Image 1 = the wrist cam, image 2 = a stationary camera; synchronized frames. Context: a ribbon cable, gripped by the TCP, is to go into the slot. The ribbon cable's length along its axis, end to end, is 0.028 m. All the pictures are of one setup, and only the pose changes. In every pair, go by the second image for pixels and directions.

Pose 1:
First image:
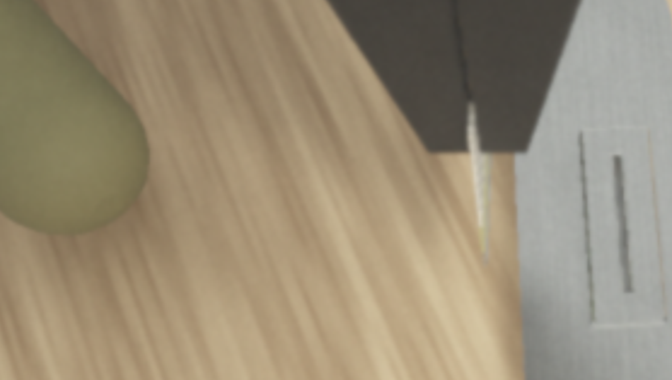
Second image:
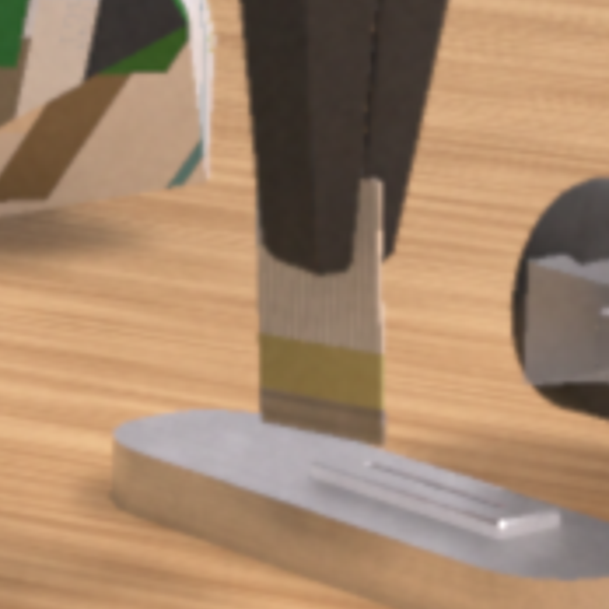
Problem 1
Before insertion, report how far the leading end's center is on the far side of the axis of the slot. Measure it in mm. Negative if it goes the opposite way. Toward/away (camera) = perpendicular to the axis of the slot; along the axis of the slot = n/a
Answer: -13

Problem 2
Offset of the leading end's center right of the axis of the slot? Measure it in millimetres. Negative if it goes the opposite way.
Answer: -12

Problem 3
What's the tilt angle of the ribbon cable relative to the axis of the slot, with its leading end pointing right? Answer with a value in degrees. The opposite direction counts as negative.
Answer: +3.8

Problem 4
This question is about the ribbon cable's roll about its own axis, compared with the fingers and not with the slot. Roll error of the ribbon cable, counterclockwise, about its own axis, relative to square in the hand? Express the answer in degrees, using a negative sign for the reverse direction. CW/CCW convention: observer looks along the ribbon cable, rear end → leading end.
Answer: 0.0

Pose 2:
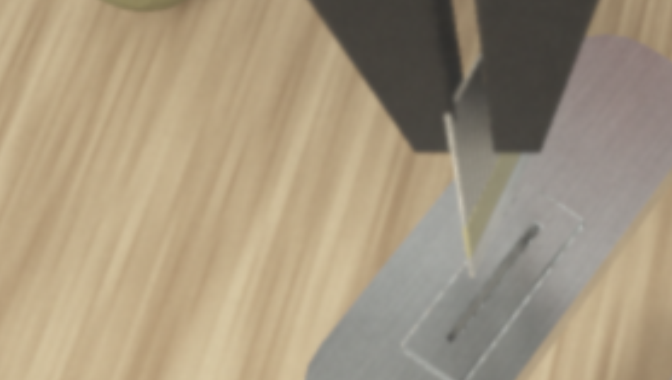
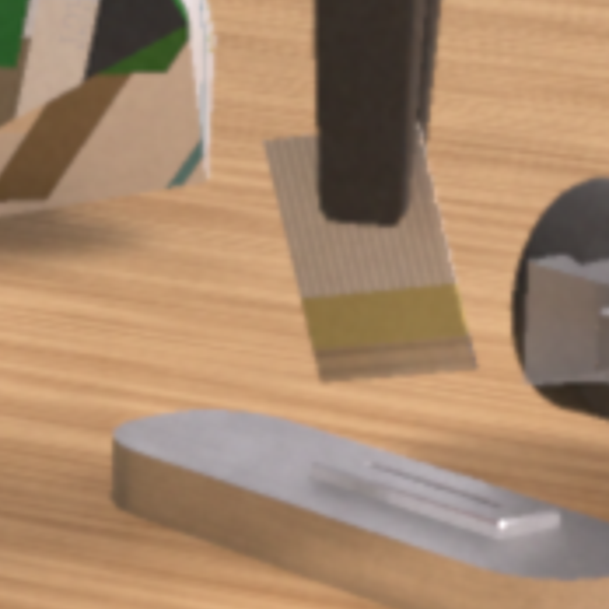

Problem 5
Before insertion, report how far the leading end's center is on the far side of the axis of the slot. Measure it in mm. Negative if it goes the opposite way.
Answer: +2

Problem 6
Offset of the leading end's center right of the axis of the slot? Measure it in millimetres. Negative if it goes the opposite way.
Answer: -4

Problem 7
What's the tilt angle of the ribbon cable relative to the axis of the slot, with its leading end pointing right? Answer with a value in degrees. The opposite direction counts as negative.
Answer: +15.5

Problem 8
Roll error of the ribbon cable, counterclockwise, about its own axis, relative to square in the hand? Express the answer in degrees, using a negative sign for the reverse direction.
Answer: -18.8

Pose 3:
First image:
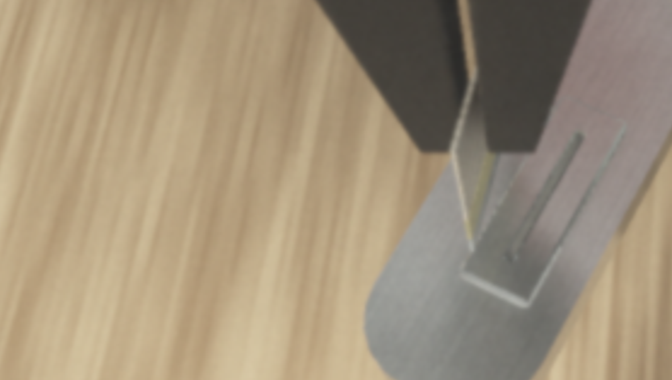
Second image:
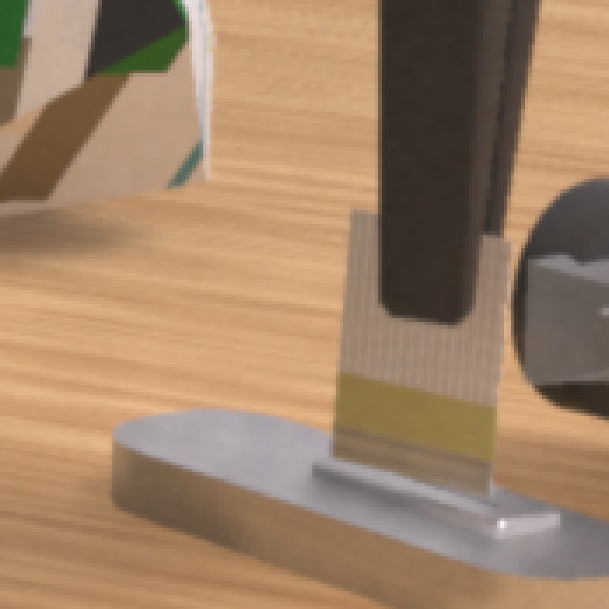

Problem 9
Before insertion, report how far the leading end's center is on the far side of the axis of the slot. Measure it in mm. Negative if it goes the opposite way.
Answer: -6

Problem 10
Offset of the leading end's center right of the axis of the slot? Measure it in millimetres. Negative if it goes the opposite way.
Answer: -3

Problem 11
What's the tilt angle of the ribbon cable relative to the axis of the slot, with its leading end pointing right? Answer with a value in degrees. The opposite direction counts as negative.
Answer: -2.2

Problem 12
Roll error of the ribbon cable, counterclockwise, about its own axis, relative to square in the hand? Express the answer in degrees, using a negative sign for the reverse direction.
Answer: -12.6
